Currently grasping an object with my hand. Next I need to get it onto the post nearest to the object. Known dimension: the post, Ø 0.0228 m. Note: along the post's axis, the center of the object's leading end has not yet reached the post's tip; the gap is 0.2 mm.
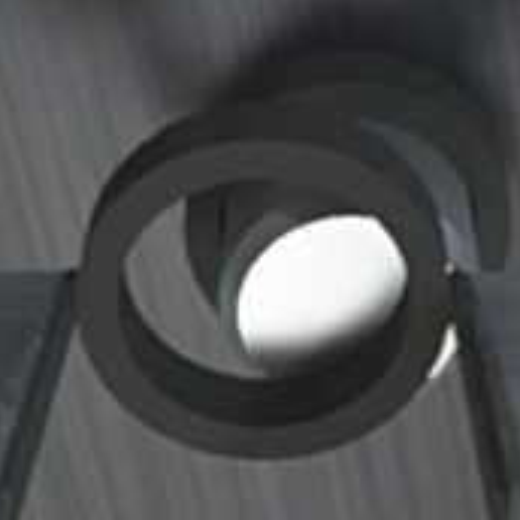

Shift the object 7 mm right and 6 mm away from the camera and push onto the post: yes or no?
Yes. It's already straight, so go ahead.
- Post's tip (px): (351, 314)
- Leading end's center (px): (266, 260)
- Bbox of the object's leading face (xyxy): [85, 99, 446, 409]
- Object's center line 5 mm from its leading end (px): (264, 293)
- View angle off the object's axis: 32.4°
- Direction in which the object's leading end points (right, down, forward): [-0.03, -0.38, 0.93]
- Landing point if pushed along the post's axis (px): (266, 259)
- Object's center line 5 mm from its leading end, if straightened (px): (264, 293)
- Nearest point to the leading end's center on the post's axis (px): (351, 315)
